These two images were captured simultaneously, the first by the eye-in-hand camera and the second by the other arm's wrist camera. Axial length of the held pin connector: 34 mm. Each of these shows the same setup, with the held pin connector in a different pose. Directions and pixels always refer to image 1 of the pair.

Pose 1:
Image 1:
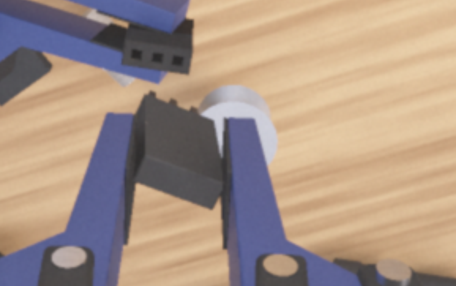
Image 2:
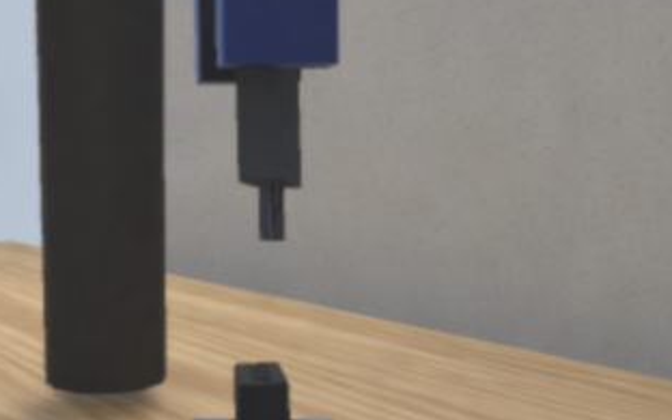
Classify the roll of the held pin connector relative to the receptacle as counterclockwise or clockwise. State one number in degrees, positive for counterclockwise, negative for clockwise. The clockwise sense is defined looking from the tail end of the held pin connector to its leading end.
-15

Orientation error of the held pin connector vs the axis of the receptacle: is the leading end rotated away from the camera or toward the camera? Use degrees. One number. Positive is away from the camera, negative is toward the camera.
0

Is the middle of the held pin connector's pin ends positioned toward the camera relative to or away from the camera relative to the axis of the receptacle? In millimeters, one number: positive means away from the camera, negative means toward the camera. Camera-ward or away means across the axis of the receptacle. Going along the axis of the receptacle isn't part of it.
2.7

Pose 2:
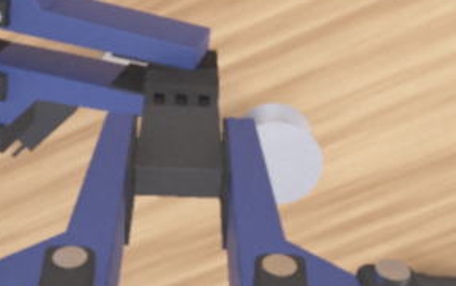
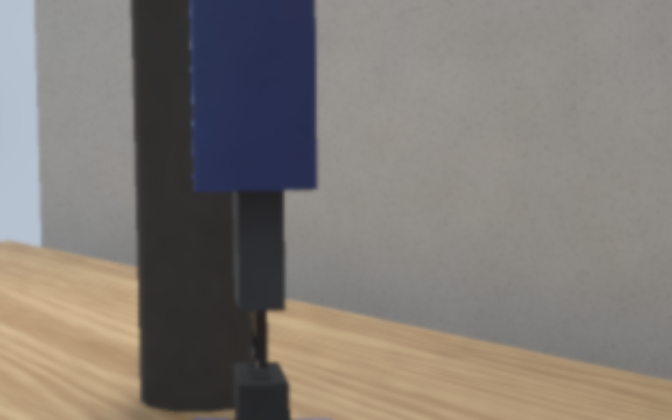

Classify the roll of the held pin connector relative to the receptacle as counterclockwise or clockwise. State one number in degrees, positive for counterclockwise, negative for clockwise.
0

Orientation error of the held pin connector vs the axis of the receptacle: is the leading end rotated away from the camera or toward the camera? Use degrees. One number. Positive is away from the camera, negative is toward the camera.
0

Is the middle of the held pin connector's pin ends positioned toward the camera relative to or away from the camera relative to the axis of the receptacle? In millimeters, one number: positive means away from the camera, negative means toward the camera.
0.0

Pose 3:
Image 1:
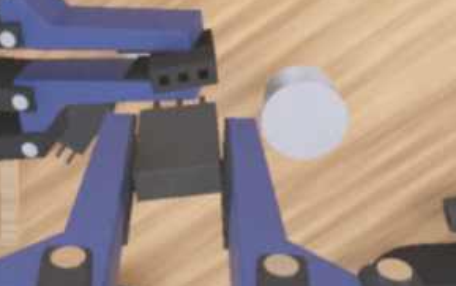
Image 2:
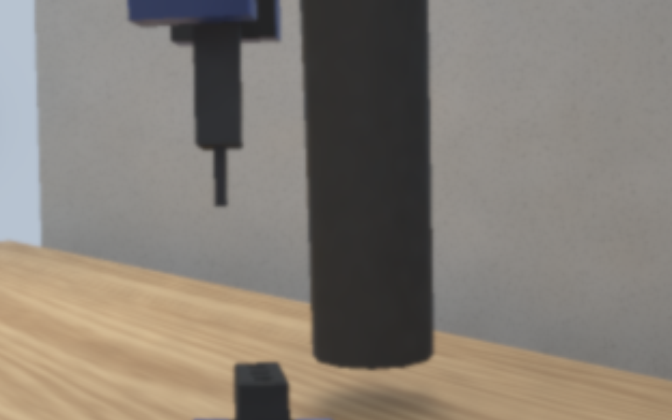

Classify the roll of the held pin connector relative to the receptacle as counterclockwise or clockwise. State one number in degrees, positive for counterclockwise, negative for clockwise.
-3

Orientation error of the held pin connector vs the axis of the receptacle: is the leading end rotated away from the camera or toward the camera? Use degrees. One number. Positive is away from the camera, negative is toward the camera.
0

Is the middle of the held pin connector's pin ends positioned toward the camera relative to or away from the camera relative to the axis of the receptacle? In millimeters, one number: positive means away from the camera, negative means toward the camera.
-4.9

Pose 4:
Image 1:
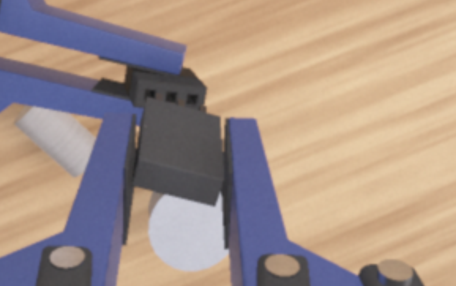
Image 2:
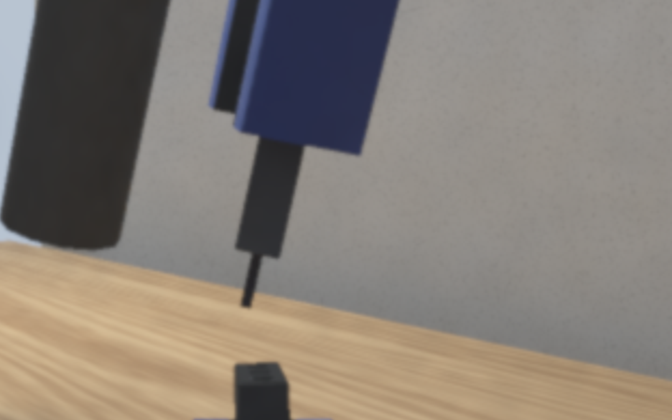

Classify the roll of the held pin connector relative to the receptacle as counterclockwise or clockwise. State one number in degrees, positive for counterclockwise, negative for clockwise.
-6

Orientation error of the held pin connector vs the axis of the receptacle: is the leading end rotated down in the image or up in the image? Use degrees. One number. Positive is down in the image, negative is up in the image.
-11

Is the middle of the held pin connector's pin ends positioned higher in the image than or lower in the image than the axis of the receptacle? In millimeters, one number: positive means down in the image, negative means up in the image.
-1.4
